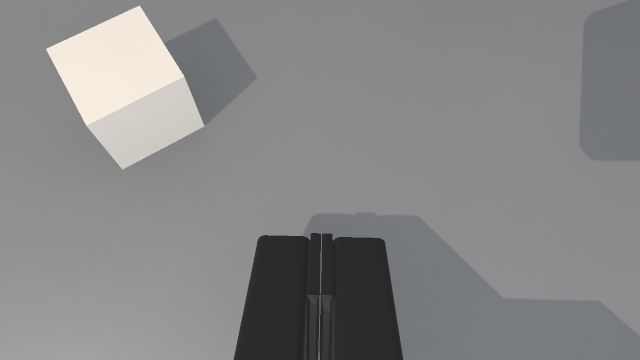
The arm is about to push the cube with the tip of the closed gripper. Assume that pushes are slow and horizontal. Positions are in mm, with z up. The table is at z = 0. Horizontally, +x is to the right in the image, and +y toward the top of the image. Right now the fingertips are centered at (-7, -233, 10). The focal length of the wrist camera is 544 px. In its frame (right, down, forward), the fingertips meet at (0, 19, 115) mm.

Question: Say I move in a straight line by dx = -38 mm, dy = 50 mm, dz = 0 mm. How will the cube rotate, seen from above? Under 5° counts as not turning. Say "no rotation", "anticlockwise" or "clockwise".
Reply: anticlockwise
